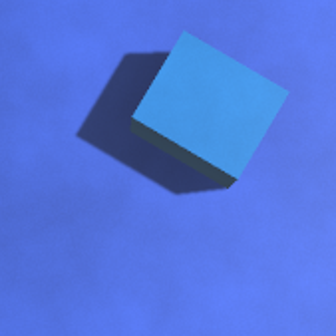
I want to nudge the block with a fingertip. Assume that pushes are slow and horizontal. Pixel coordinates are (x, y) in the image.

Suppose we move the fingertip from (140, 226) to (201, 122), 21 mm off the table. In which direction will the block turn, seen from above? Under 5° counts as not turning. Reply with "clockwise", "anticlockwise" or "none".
none
